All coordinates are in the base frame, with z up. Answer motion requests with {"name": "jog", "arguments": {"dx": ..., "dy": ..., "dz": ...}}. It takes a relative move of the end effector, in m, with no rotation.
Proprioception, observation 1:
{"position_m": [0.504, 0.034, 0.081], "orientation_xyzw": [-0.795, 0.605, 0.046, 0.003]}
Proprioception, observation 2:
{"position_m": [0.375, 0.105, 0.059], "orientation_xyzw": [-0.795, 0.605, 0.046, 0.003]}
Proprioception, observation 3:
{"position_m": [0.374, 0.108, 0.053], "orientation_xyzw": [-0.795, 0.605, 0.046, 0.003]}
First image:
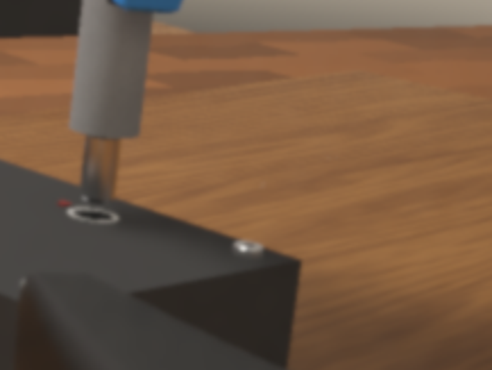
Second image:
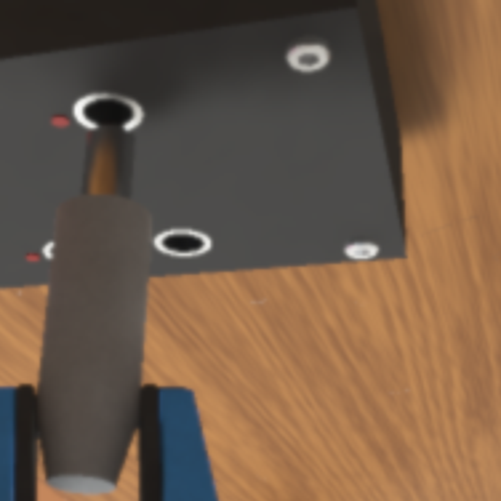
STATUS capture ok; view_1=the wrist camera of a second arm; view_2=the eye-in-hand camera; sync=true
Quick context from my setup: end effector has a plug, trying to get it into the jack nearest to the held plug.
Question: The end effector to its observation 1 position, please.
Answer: {"name": "jog", "arguments": {"dx": 0.130, "dy": -0.074, "dz": 0.028}}
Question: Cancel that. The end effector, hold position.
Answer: {"name": "jog", "arguments": {"dx": 0.000, "dy": 0.000, "dz": 0.000}}
